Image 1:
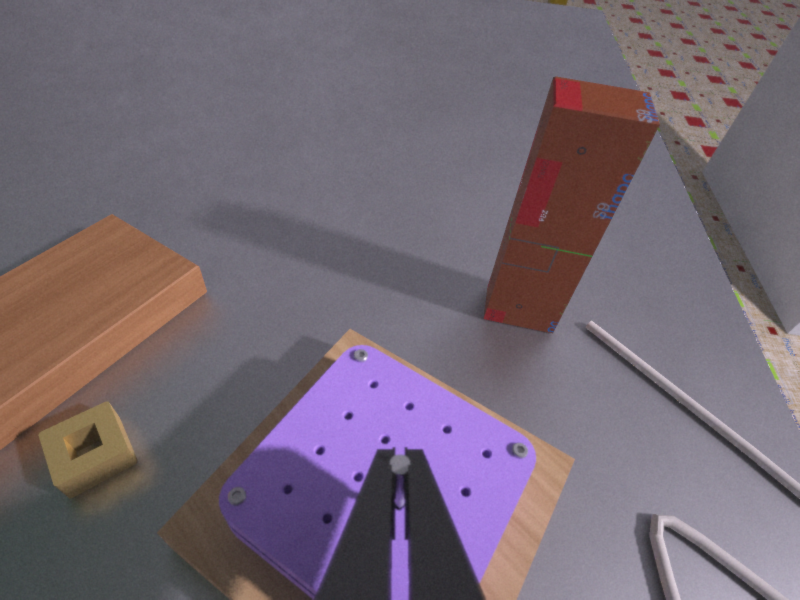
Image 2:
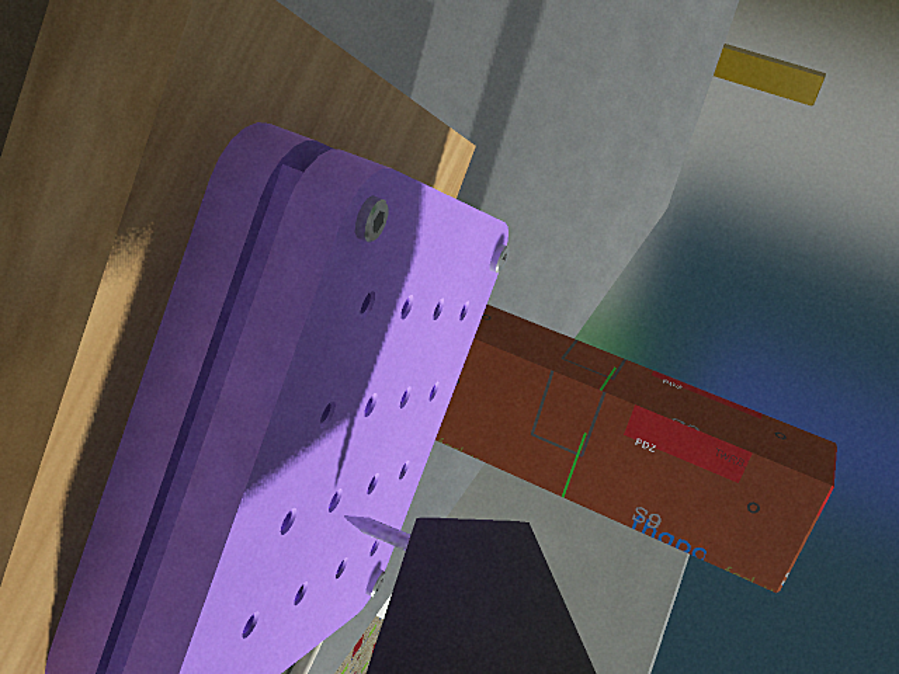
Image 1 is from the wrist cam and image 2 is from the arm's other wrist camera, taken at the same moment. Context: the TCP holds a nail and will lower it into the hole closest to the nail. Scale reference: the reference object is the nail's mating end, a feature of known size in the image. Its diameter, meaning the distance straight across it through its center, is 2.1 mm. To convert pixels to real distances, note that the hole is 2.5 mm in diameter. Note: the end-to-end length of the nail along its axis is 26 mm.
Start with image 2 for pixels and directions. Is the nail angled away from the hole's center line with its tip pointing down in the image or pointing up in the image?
Down
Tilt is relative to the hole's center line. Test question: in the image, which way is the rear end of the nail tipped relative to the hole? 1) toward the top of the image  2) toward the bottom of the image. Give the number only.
1
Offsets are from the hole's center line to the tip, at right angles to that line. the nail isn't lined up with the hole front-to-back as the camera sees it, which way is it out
forward, toward the camera
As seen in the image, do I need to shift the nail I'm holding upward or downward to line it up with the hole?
upward
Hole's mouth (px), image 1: (398, 504)
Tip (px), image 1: (400, 507)
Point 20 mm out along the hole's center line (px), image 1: (405, 474)
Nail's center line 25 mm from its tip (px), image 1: (400, 466)
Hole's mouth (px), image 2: (335, 500)
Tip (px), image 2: (344, 516)
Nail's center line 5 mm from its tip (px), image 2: (379, 530)
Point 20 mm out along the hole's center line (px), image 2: (476, 568)
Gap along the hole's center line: 2.2 mm
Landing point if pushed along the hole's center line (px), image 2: (329, 509)
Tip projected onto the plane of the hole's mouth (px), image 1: (399, 510)
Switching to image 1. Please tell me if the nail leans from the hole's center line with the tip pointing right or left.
Right
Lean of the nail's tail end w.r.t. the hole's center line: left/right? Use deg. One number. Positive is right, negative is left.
-5
